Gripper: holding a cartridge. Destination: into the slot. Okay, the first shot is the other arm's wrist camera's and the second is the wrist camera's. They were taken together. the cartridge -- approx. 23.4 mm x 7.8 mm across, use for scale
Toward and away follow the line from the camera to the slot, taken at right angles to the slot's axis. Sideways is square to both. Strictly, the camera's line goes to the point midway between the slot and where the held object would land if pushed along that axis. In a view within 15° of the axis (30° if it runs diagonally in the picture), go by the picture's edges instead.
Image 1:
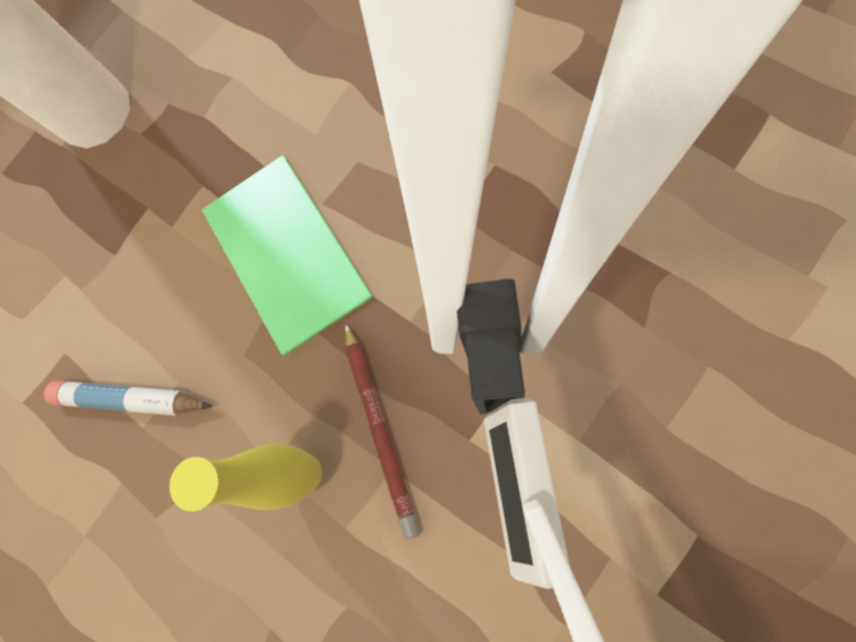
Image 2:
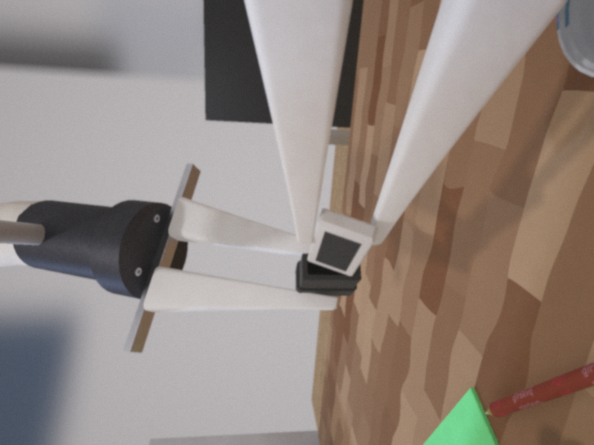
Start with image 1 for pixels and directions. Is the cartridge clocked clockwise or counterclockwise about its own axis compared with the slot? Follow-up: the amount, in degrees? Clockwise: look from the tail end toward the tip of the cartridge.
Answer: clockwise, 20°

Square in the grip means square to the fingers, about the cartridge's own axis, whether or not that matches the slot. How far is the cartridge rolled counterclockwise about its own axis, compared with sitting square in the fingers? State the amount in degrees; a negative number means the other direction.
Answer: -20

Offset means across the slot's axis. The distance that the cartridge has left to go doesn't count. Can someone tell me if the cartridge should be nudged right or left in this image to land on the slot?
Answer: It should be nudged left.

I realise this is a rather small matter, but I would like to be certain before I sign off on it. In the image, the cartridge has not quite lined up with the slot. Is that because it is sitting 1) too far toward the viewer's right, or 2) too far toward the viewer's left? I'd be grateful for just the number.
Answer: 1

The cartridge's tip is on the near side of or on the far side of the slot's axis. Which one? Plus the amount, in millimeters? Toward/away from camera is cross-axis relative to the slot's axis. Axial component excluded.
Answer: 0 mm

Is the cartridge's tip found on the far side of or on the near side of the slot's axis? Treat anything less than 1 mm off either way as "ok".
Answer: ok
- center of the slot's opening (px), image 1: [500, 405]
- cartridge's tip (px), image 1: [507, 406]
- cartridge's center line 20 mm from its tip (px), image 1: [521, 480]
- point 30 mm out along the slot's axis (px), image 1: [514, 519]
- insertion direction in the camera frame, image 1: [-0.09, -0.95, 0.31]
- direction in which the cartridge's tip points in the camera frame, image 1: [-0.14, -0.94, 0.31]
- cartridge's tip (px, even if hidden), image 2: [331, 262]
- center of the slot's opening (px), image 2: [331, 266]
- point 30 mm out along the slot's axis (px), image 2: [341, 247]
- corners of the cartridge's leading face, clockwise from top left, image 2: [313, 250], [352, 264], [350, 274], [309, 260]
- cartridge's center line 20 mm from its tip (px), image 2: [337, 247]
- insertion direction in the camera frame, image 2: [-0.06, 0.38, 0.92]
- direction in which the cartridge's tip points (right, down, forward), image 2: [-0.07, 0.43, 0.90]
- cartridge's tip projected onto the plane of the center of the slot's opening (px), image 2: [331, 262]
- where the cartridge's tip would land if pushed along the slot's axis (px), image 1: [507, 404]

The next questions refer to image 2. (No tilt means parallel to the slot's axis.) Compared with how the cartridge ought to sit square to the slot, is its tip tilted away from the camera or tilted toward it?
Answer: Toward it
